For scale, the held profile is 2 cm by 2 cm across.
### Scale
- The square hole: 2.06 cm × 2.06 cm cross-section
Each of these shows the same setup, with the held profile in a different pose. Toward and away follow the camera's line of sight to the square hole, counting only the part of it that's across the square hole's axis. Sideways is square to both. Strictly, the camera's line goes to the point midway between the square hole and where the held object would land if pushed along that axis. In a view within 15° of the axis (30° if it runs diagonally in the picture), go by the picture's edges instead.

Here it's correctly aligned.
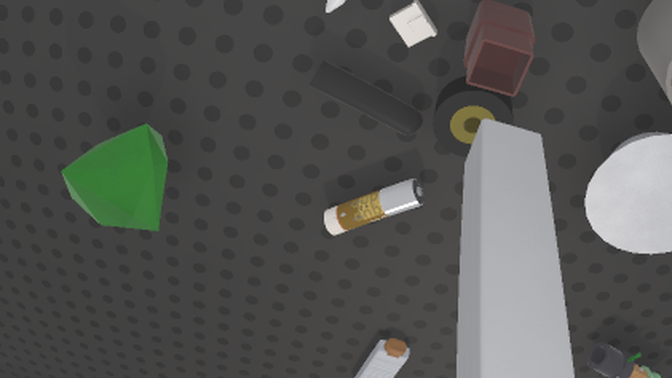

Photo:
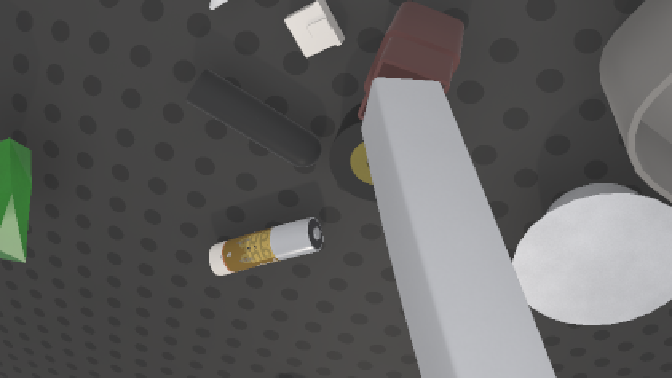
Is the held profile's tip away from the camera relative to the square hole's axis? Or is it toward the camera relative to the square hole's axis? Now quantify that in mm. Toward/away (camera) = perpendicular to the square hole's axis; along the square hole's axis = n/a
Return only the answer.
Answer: Toward, 3.4 mm

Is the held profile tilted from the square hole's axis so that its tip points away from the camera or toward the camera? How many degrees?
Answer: Toward, 5 deg

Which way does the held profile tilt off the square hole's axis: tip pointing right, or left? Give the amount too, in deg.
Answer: Left, 19 deg
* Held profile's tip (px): (400,106)

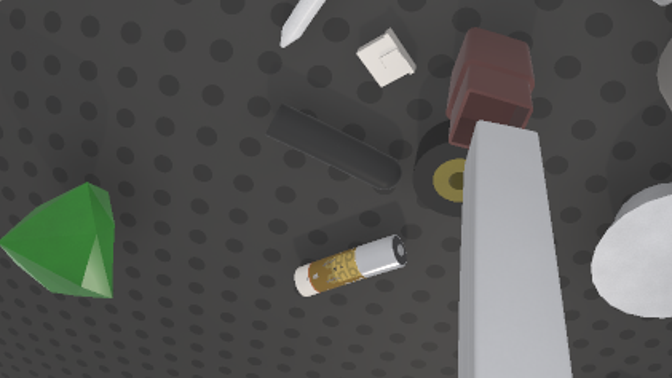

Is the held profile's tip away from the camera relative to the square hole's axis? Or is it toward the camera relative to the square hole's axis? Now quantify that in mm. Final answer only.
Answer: Away, 3.6 mm

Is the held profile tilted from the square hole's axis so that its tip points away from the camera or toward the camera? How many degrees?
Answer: 0 deg

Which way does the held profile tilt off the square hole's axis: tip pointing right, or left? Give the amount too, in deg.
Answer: 0 deg
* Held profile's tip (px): (500,151)
